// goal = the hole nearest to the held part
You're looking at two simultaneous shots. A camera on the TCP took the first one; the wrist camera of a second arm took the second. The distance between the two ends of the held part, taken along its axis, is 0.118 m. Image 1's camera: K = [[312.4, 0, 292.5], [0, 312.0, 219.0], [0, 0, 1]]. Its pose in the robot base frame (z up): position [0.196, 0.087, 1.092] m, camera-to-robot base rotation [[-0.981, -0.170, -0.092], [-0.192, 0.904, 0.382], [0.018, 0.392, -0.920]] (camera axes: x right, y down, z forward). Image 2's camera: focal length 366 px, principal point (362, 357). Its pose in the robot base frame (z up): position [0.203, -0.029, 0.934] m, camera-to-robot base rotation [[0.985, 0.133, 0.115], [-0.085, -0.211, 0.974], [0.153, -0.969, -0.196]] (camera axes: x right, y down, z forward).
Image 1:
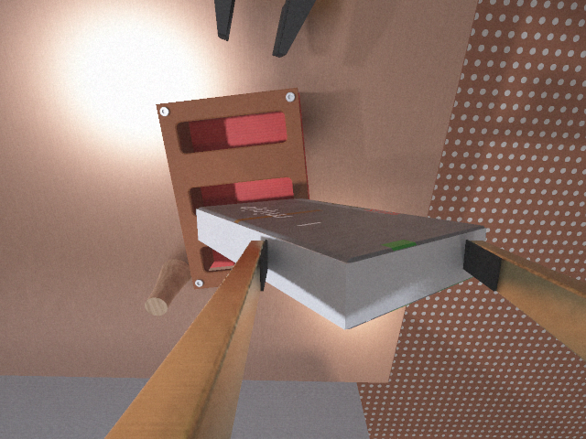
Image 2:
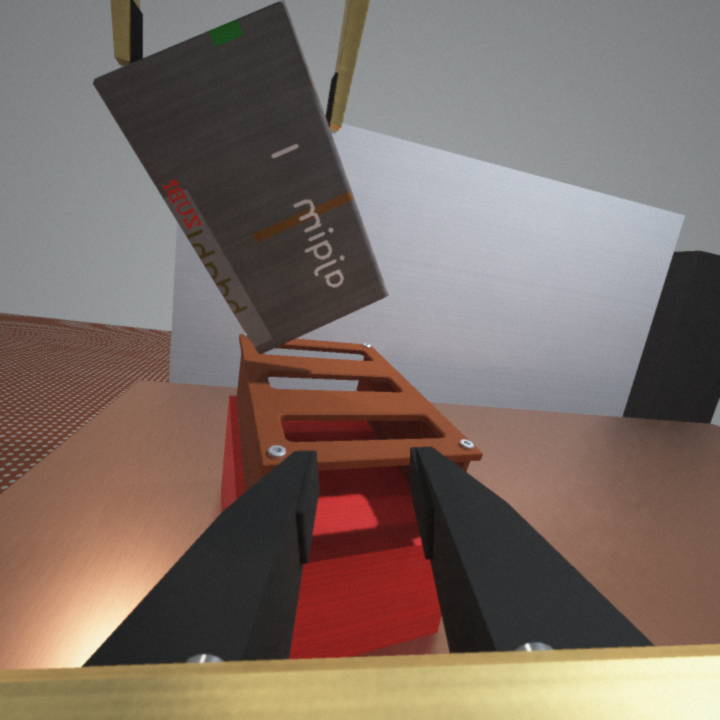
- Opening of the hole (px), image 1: (241, 197)
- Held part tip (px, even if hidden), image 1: (255, 217)
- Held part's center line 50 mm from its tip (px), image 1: (302, 231)
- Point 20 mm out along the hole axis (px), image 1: (236, 202)
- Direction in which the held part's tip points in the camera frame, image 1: [-0.57, -0.14, 0.81]
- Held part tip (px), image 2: (321, 319)
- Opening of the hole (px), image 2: (337, 381)
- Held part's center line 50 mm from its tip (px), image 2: (277, 226)
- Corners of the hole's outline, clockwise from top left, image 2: (266, 370), (389, 376), (404, 391), (271, 387)
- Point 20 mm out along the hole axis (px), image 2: (344, 347)
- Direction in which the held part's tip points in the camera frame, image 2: [0.35, 0.79, 0.50]
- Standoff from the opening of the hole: 32 mm
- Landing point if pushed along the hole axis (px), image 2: (311, 373)
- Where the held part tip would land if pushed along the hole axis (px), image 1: (260, 206)

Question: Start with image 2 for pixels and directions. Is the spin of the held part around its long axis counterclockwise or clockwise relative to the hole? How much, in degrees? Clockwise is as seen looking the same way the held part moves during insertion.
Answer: Clockwise, 7°

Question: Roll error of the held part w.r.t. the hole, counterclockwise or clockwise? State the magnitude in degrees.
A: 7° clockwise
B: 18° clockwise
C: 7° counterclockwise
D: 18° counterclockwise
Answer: A

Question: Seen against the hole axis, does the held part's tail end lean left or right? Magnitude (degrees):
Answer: Left, 32°

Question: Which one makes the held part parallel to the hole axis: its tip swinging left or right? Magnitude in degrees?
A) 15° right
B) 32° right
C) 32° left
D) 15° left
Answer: C

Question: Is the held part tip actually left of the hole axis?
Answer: Yes

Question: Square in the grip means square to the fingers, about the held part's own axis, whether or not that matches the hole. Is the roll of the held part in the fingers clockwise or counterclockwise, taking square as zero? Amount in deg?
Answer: Counterclockwise, 1°

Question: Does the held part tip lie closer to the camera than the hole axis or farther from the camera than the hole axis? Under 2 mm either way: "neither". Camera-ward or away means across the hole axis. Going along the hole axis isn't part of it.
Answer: Farther

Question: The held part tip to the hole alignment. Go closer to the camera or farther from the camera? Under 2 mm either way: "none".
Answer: Closer

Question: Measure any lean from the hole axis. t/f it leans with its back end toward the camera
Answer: true

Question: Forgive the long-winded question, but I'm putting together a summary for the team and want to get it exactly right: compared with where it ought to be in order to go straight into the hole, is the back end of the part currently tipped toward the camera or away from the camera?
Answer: Toward
